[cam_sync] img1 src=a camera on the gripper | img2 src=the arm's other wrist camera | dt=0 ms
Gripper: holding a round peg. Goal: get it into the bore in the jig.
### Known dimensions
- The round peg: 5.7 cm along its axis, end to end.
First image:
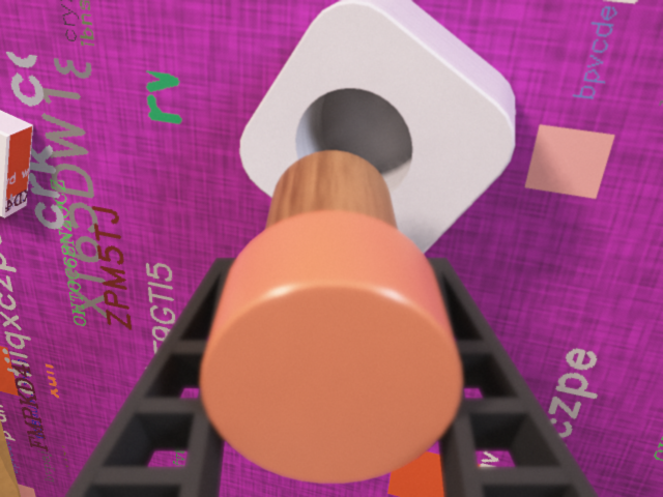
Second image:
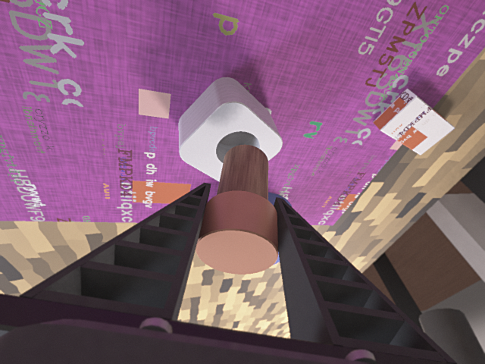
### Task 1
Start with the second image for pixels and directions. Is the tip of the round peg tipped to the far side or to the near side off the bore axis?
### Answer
far side
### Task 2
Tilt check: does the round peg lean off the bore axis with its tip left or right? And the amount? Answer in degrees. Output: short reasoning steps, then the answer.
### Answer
Tip at [246, 161]
50 mm back along its center line: [237, 239]
If it were straight, that would be at [269, 241]
The difference has a component of 29.2 px left
At about 2.46 px/mm, that's 29.2 / 2.46 = 11.9 mm
Its back end leans asin(11.9 / 50) = 14° that way, so its tip points right
=> 14 degrees right
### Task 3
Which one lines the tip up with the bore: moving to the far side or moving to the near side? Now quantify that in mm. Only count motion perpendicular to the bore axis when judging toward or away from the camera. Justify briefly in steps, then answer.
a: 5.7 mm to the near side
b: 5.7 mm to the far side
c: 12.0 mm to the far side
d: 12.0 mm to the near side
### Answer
The second image: tip at [246, 161], bore at [238, 149]
The first image: tip at [331, 204], bore at [352, 148]
Let g be the gap along the axis, d the offset away from the second image's camera, and s the offset to the right in the second image
s ≈ 2.7 mm
In the second image it looks 7.0 mm out along the axis: 0.65 g + 0.76 d - 0.01 s = 7.0
In the first image it looks 11.6 mm out along the axis: 0.38 g - 0.5 d + 0.78 s = 11.6
Solving: g = 17.5 mm, d = -5.7 mm
=> b
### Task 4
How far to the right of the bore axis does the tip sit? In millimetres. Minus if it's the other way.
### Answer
2.7
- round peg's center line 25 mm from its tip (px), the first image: [331, 264]
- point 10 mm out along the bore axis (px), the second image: [241, 160]
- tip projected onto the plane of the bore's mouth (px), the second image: [240, 141]
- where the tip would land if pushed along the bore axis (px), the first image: [351, 174]
